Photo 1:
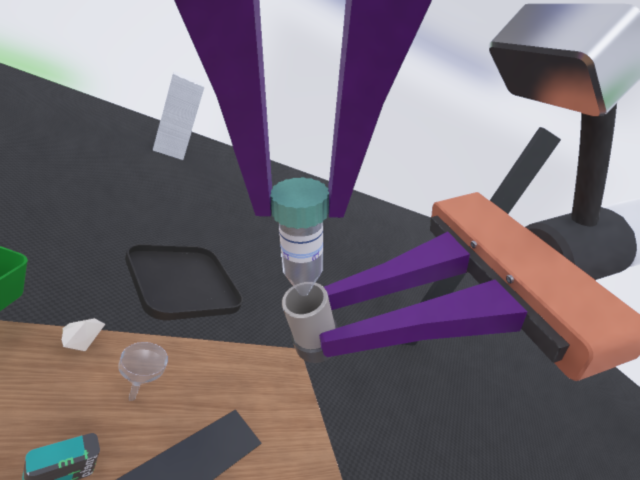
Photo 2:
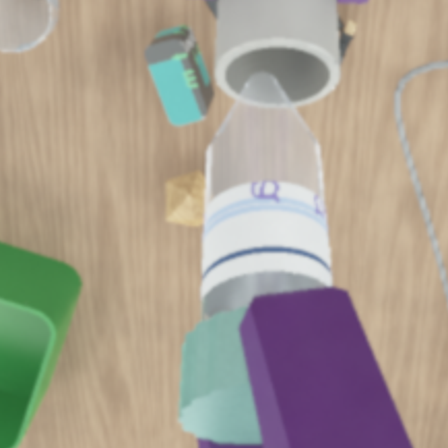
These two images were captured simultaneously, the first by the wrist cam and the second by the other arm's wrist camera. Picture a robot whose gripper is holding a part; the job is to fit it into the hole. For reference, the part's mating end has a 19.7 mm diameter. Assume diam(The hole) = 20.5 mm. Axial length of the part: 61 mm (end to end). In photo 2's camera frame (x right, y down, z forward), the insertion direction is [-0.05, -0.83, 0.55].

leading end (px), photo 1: (303, 292)
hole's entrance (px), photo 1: (304, 298)
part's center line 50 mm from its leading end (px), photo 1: (300, 214)
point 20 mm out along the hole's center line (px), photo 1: (296, 271)
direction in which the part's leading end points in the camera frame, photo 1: [-0.01, 0.78, 0.63]
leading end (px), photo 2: (262, 80)
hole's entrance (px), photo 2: (277, 77)
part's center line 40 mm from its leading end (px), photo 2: (267, 271)
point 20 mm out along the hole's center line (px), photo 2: (277, 171)
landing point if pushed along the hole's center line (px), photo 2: (262, 75)
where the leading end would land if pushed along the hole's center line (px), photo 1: (304, 294)

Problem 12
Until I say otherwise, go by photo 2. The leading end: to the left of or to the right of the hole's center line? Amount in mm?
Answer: left, 3.0 mm

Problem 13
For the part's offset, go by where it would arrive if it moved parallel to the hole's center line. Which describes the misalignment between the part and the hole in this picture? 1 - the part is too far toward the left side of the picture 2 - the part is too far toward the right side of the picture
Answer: 1

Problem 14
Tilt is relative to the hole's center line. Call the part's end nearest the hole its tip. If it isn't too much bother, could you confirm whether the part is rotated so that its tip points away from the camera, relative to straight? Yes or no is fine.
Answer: Yes

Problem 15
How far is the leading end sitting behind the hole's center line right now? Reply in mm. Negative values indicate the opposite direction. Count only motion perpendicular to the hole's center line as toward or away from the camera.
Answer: -0.7

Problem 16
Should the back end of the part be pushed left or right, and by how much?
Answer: Left, 2°

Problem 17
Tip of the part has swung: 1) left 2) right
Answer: 1

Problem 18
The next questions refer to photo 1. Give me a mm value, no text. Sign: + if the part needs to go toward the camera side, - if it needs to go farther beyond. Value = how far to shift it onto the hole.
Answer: 3.0

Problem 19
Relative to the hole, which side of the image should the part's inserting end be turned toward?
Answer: Right

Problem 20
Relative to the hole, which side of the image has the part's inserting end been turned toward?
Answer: Left
